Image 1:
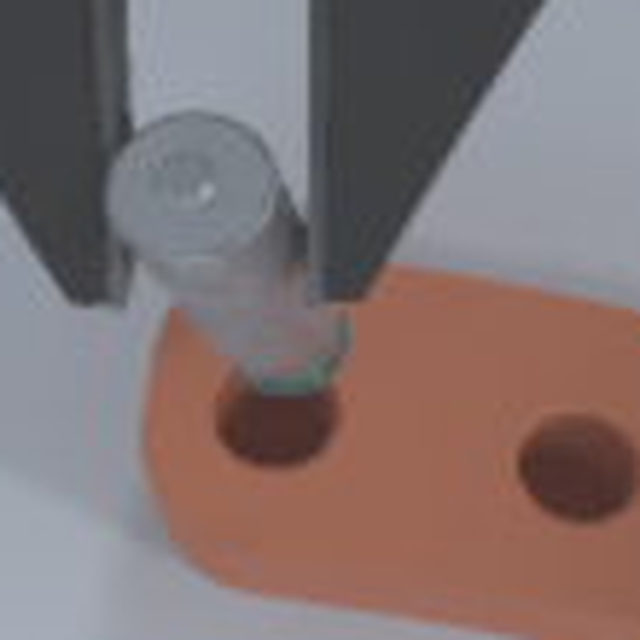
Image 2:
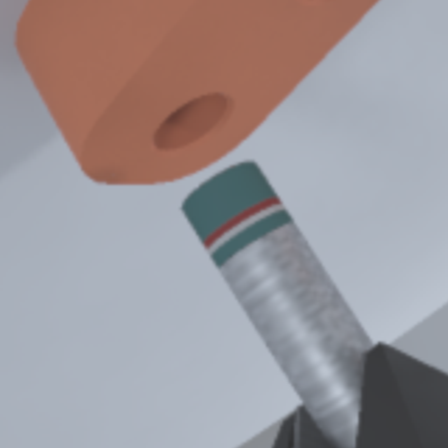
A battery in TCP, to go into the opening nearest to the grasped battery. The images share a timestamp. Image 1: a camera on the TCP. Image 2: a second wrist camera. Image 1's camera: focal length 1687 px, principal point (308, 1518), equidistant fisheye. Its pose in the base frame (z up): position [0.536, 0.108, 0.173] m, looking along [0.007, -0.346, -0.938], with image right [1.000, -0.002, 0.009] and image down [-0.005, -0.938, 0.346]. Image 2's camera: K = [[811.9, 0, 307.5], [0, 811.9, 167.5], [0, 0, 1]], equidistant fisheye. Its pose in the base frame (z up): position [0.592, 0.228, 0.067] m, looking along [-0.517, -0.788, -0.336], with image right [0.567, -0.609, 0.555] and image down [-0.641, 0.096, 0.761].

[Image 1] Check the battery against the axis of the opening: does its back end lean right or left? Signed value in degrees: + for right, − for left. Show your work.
Tip at (286, 340)
30 mm back along its center line: (227, 245)
If it were straight, that would be at (285, 202)
The difference has a component of 58.9 px left
At about 15.07 px/mm, that's 58.9 / 15.07 = 3.9 mm
Its back end leans asin(3.9 / 30) = 7° that way, so its tip points right
Answer: -7
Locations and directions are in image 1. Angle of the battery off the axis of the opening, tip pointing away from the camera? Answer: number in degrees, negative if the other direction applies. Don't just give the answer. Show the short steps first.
Tip at (286, 340)
30 mm back along its center line: (227, 245)
If it were straight, that would be at (285, 202)
The difference has a component of 38.9 px closer to the camera
At about 12.48 px/mm, that's 38.9 / 12.48 = 3.1 mm
Its back end leans asin(3.1 / 30) = 6° that way, so its tip points farther from the camera
Answer: 6
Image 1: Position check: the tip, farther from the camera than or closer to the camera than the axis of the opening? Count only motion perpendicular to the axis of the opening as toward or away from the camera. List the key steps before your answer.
Image 1: tip at (286, 340), opening at (274, 412)
Image 2: tip at (217, 183), opening at (192, 126)
Let g be the gap along the axis, d the offset away from image 1's camera, and s the offset to the right in image 1
s ≈ 1.2 mm
In image 1 it looks 6.4 mm out along the axis: 0.3 g + 0.95 d - 0.01 s = 6.4
In image 2 it looks 7.3 mm out along the axis: 0.89 g - 0.35 d - 0.29 s = 7.3
Solving: g = 10.0 mm, d = 3.6 mm
Answer: Farther
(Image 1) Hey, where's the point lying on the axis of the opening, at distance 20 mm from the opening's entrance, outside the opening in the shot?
(271, 341)
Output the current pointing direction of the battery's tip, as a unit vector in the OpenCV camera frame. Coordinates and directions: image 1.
[0.12, -0.44, 0.89]
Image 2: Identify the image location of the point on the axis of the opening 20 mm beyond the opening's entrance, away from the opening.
(278, 251)
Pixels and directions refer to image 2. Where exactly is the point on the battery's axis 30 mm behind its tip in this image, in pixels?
(356, 400)
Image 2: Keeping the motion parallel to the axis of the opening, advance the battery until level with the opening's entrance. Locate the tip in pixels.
(176, 121)
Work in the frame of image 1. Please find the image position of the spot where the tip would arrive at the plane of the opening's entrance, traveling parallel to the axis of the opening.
(286, 375)
